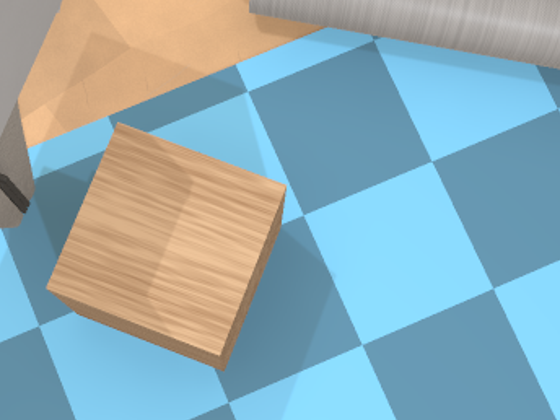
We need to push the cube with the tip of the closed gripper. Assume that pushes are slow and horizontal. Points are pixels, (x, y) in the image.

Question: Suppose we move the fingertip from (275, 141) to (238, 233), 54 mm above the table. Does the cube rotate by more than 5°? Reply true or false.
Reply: true

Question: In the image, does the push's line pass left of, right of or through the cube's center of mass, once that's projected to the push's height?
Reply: Right of it

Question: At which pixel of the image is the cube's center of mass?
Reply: (174, 254)
